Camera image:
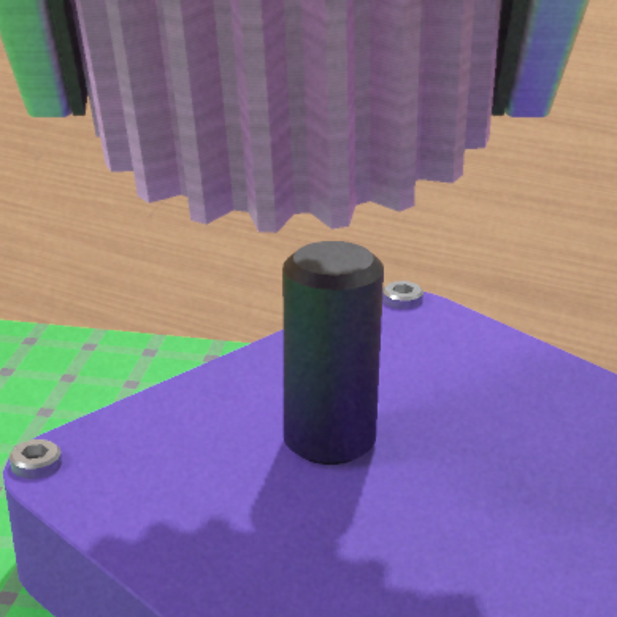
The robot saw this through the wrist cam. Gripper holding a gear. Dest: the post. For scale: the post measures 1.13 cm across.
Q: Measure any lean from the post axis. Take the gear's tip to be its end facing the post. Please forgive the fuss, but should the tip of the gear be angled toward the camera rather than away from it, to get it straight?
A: Yes
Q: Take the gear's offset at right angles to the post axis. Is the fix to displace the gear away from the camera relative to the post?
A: Yes
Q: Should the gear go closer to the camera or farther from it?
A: Farther
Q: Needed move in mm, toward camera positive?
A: -4.9 mm
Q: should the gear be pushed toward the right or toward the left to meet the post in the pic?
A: toward the right
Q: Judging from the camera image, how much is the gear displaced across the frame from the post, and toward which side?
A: 4.4 mm toward the left
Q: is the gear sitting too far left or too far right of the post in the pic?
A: too far left
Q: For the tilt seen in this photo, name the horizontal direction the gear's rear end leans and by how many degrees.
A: Left, 2°
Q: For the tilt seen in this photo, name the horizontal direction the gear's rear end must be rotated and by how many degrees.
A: Right, 2°
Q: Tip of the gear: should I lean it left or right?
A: Left.
